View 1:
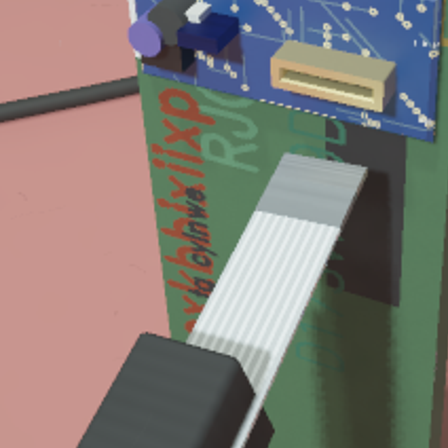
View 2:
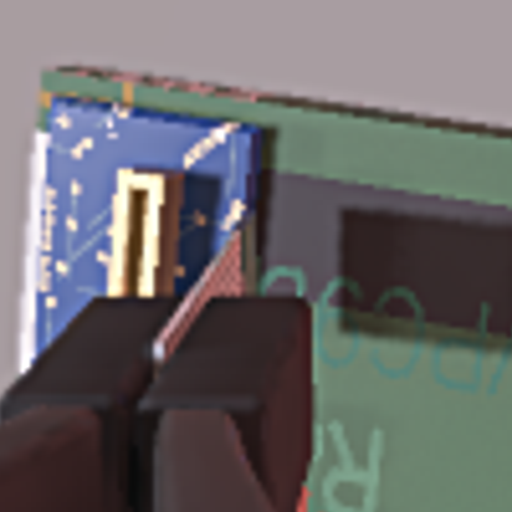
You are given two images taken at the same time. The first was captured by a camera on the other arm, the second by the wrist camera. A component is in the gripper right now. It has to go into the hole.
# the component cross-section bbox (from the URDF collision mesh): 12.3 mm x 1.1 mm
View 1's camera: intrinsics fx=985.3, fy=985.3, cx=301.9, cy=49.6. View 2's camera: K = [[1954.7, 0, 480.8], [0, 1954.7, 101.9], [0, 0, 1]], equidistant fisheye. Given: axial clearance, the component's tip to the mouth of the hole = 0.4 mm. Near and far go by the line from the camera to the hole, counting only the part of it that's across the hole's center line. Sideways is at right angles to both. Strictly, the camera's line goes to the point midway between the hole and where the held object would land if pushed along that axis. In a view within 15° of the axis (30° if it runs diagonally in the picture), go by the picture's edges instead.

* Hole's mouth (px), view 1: (325, 84)
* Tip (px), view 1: (325, 162)
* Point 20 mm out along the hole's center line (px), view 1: (257, 173)
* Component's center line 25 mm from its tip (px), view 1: (249, 319)
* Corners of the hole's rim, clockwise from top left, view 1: (281, 69), (371, 89), (371, 99), (281, 79)
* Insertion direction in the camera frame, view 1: [0.41, -0.48, 0.78]
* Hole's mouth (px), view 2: (133, 255)
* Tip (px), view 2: (251, 277)
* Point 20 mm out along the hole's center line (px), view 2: (35, 291)
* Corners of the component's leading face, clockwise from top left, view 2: (244, 211), (256, 211), (259, 341), (247, 341)
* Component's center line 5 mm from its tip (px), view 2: (245, 288)
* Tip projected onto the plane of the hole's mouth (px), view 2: (253, 276)
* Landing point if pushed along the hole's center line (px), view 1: (327, 160)
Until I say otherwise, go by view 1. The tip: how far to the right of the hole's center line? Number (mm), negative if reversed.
6
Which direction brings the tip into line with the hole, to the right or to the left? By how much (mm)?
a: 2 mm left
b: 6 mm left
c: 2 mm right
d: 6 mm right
b
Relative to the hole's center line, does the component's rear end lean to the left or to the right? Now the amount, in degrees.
Right, 8 degrees
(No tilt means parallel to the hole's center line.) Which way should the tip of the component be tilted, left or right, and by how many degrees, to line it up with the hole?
Right, 8 degrees
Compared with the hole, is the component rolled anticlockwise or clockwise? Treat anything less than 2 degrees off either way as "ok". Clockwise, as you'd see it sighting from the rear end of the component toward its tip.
Anticlockwise
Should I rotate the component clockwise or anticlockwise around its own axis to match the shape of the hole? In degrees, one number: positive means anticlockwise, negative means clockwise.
-6
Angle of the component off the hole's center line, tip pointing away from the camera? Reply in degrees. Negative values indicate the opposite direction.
-13
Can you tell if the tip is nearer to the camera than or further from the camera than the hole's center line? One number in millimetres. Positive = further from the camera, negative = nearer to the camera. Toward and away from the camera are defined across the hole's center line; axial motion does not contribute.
11
